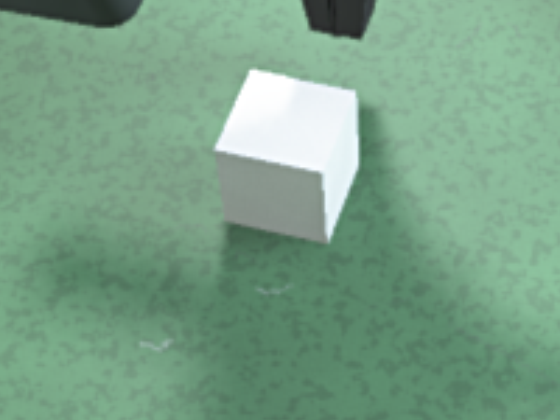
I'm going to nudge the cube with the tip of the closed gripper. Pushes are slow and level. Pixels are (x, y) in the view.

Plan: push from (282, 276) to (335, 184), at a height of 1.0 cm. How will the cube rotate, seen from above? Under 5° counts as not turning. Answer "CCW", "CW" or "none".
CCW
